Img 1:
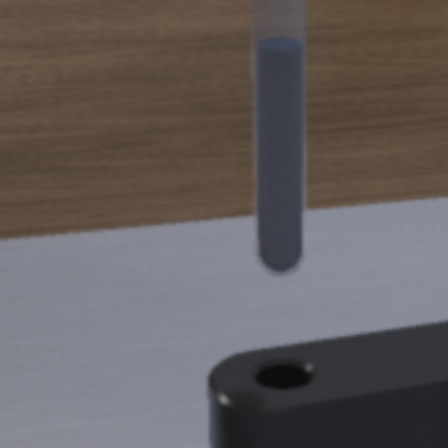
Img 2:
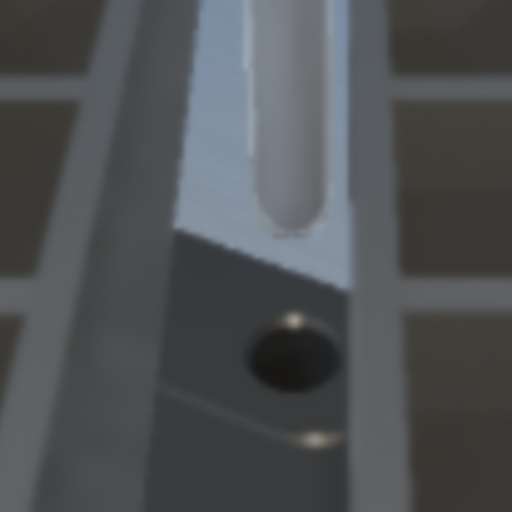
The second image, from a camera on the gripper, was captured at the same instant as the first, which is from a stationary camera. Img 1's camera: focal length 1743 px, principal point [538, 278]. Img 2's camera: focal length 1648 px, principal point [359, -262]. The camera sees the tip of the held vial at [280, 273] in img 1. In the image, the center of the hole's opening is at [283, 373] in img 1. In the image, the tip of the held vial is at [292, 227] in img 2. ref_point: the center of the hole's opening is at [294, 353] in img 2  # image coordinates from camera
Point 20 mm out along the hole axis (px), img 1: [283, 271]
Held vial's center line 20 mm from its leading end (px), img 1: [279, 165]
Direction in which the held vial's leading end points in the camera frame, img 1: [-0.06, 0.90, 0.43]
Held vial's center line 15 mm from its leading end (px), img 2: [290, 116]
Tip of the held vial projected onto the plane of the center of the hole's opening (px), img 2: [293, 358]
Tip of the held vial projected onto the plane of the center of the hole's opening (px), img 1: [280, 372]
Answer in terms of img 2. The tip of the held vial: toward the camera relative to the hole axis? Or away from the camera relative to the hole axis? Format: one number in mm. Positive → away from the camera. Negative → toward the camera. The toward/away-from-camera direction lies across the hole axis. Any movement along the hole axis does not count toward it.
-0.8
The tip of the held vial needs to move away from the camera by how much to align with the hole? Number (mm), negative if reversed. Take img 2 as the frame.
0.8
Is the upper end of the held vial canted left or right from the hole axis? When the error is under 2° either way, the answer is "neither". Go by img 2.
neither
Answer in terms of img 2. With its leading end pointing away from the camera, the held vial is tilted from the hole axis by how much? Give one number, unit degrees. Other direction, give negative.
0
